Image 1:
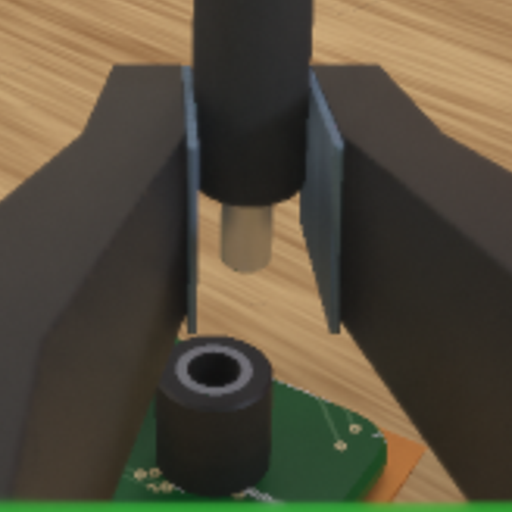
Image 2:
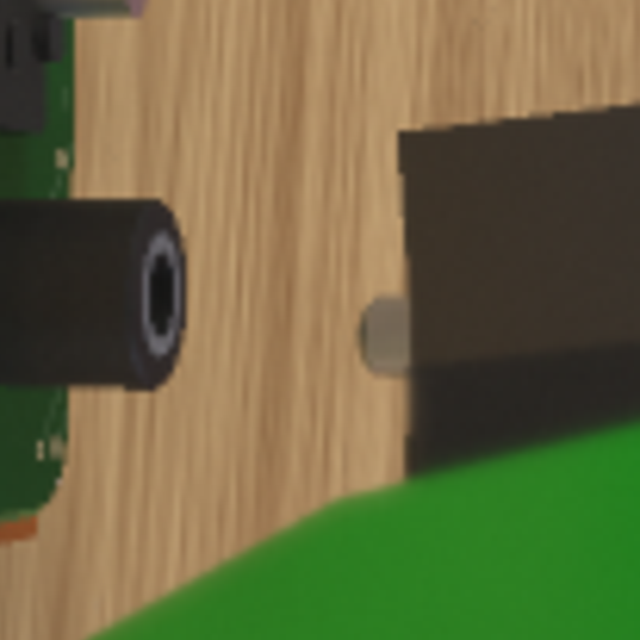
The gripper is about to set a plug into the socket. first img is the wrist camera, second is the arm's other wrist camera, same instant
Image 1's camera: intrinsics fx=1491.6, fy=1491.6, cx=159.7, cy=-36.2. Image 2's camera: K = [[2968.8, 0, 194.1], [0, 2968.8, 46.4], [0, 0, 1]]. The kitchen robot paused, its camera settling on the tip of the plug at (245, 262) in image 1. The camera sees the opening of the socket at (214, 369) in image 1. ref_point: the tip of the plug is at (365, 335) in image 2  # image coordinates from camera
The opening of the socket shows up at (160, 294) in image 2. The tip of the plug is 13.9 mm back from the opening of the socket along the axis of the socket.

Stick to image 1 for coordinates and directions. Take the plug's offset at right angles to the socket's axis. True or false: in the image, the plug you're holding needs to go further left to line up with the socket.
True
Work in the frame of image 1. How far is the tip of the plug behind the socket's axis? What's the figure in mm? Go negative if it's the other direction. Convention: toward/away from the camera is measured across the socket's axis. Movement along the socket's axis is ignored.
0.4
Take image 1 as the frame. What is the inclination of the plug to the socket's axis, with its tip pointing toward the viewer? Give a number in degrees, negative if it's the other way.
-2
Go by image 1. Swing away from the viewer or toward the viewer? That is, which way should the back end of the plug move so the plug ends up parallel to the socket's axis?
Away
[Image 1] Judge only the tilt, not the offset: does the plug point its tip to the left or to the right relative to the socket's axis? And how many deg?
0°
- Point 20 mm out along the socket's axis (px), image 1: (216, 214)
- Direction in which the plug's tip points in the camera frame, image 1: [0.00, 0.91, 0.42]
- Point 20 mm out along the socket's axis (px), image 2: (449, 299)
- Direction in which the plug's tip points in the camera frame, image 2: [-0.95, -0.01, 0.32]
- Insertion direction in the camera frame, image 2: [-0.96, 0.01, 0.29]
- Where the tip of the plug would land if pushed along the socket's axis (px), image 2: (168, 331)
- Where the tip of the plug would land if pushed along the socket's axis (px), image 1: (243, 368)
